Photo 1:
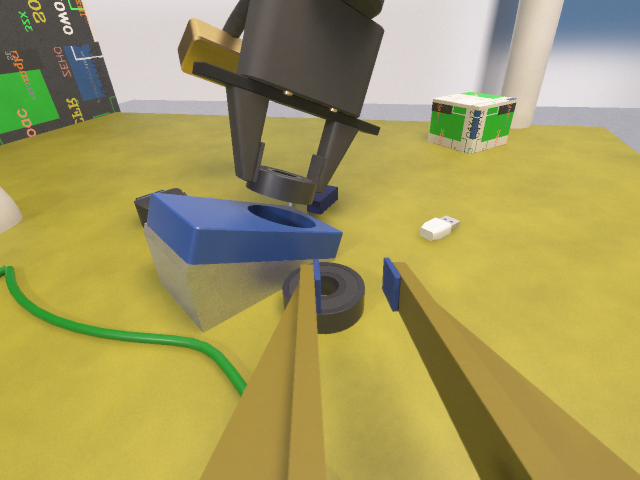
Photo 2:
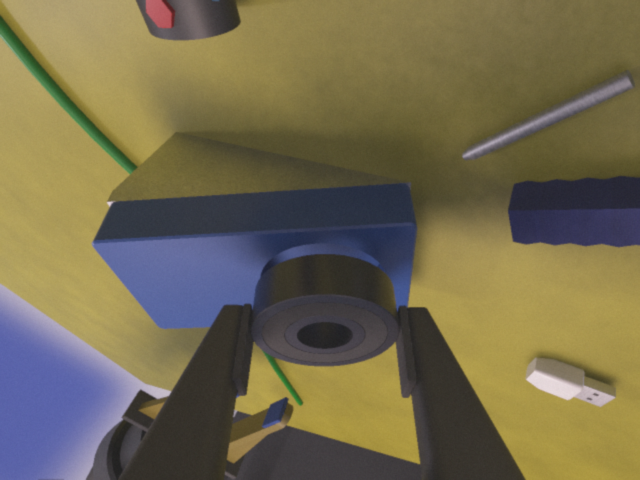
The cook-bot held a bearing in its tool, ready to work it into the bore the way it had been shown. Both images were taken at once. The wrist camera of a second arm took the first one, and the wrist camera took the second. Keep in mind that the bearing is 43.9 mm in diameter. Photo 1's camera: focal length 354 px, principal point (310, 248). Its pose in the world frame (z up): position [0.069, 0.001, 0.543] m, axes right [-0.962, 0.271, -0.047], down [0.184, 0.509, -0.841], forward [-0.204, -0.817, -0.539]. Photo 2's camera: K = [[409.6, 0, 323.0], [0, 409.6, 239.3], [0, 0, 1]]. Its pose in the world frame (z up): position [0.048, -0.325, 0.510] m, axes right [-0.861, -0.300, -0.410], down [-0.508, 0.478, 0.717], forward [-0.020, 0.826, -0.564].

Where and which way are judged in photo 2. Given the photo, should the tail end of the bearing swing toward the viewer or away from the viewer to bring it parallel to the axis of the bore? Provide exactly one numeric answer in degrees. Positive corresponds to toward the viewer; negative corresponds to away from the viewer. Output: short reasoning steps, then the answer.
If it were straight, the bearing would be seen about 57° from end-on
It's seen about 57° from end-on
Its tail end leans 57 - 57 = 0°
So: 0
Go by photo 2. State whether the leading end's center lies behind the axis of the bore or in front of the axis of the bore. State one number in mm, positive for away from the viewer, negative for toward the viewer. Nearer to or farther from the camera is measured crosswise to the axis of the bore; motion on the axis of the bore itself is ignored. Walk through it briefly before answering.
Photo 2: leading end at (324, 297), bore at (323, 283)
Photo 1: leading end at (279, 194), bore at (282, 215)
Let g be the gap along the axis, d the offset away from photo 2's camera, and s the offset to the right in photo 2
s ≈ 0.5 mm
In photo 2 it looks 4.1 mm out along the axis: 0.83 g + 0.57 d = 4.1
In photo 1 it looks 13.0 mm out along the axis: 0.98 g - 0.17 d + 0.12 s = 13.0
Solving: g = 11.5 mm, d = -9.6 mm
So: -9.6
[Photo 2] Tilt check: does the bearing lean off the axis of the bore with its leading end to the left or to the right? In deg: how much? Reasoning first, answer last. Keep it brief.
Leading end at (324, 297)
10 mm back along its center line: (324, 325)
If it were straight, that would be at (324, 325)
The difference has a component of 0.5 px to the right
At about 3.32 px/mm, that's 0.5 / 3.32 = 0.2 mm
Its tail end leans asin(0.2 / 10) = 1° that way, so its leading end points to the left
So: 1° left
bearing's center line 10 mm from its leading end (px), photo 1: (283, 179)
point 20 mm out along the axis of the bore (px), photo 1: (289, 185)
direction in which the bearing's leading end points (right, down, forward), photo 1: [-0.27, 0.92, 0.27]
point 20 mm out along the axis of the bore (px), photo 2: (322, 335)
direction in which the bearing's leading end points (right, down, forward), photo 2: [-0.01, -0.76, 0.65]
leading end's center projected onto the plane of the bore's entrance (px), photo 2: (324, 267)
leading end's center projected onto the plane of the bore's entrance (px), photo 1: (275, 211)
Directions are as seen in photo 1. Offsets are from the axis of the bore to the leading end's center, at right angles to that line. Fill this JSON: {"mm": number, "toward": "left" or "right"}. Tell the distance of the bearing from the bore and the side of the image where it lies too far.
{"mm": 5.1, "toward": "left"}
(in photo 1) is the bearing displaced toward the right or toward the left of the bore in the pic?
toward the left
